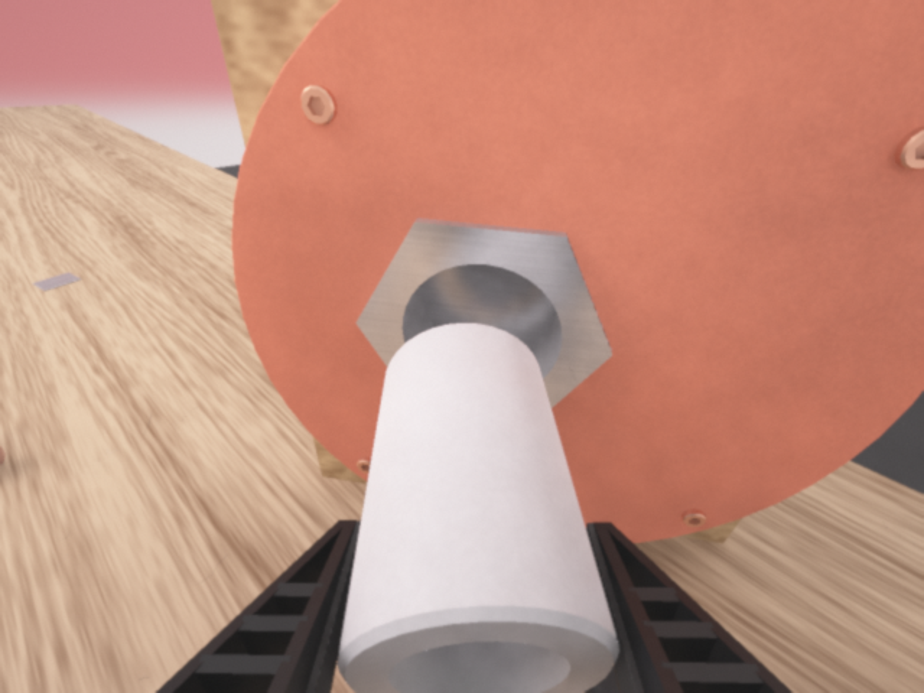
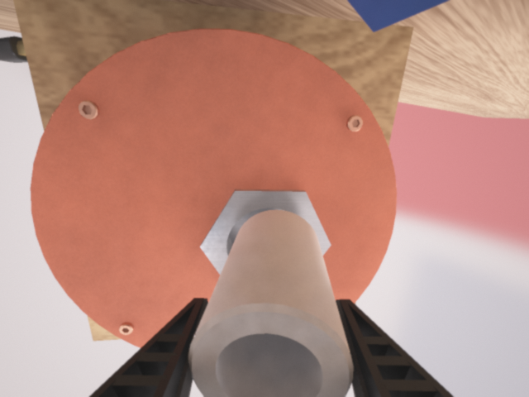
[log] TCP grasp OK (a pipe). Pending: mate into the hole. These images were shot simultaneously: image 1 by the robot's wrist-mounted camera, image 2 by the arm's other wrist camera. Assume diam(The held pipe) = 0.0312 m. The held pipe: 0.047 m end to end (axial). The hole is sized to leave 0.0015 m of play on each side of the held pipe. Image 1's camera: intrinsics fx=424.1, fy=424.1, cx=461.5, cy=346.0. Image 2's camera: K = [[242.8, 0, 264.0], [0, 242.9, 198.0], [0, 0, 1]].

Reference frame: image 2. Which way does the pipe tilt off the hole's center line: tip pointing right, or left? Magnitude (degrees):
Right, 10 deg

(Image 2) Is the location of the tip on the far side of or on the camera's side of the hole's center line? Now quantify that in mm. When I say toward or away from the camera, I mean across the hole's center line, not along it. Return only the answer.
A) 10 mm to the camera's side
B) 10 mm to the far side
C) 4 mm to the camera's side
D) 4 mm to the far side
C

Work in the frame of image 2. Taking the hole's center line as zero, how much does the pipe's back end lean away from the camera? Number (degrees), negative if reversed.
-4

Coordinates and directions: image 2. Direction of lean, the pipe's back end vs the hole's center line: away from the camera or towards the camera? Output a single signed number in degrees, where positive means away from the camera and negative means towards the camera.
-4
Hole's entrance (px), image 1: [480, 338]
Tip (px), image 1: [463, 388]
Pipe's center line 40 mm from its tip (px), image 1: [475, 604]
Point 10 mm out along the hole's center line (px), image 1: [473, 366]
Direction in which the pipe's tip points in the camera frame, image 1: [-0.04, -0.60, 0.80]
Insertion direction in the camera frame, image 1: [0.16, -0.57, 0.81]
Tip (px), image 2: [276, 249]
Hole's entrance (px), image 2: [267, 246]
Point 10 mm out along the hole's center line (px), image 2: [271, 259]
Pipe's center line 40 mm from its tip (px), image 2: [270, 342]
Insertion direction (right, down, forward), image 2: [-0.11, -0.32, 0.94]
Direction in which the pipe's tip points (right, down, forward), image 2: [0.08, -0.30, 0.95]
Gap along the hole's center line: 11 mm
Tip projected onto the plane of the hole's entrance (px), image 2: [272, 235]
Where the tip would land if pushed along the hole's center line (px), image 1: [471, 356]
